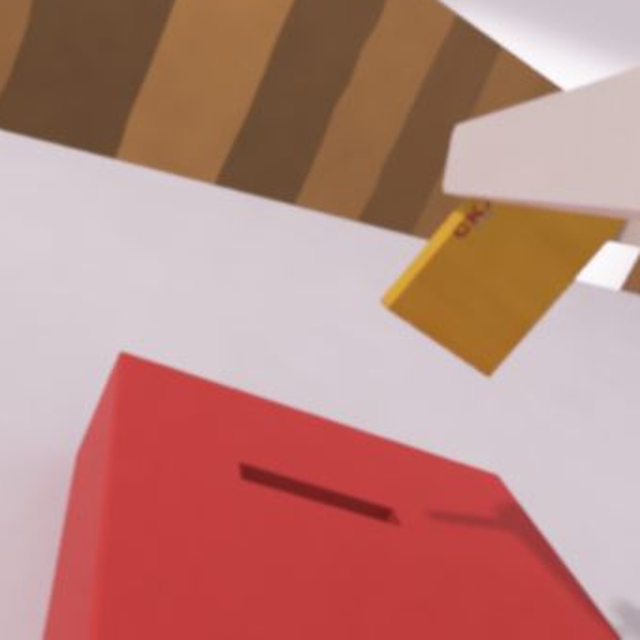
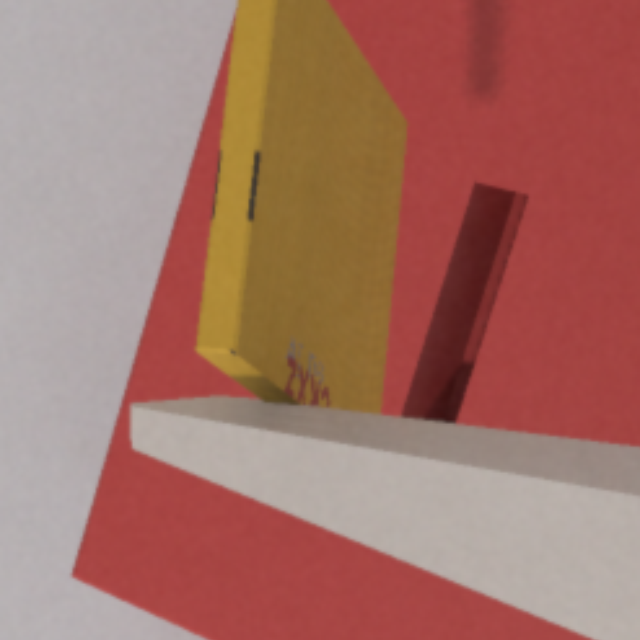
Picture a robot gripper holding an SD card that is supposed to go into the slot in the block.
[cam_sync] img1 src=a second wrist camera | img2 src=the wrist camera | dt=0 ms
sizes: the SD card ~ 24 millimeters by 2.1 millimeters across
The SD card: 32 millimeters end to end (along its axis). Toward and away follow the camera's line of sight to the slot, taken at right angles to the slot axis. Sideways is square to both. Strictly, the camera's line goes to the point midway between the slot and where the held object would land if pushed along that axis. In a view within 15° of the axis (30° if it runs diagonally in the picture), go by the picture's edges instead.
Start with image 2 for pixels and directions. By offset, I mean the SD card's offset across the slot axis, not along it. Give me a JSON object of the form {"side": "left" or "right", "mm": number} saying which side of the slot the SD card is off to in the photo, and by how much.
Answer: {"side": "right", "mm": 2.9}
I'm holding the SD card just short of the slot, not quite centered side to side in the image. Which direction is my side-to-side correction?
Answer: Leftward.
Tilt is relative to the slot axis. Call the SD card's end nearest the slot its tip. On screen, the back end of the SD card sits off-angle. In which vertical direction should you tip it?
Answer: Down
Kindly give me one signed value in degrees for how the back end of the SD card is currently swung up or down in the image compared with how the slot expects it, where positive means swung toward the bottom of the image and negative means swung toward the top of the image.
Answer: -14°
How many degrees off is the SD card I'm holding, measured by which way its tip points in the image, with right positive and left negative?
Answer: -5°
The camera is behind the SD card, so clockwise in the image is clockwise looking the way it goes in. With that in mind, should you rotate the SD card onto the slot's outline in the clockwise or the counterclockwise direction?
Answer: Rotate it in the clockwise direction.
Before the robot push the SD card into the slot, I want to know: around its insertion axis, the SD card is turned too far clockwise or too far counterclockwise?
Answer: Too far counterclockwise
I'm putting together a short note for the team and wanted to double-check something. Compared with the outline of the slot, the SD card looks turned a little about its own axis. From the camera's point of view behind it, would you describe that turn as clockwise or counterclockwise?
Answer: Counterclockwise
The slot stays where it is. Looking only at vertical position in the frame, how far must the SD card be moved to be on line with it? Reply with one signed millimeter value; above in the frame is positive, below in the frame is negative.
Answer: -3.9 mm
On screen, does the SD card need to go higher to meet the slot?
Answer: No
